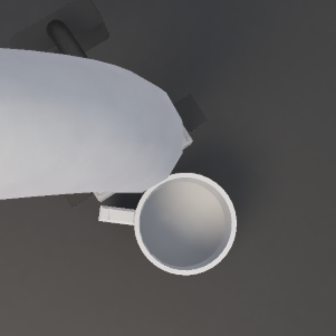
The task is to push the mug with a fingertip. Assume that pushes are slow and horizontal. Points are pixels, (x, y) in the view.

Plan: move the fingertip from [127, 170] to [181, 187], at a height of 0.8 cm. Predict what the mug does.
It slides, and turns clockwise by about 25° (seen from above).
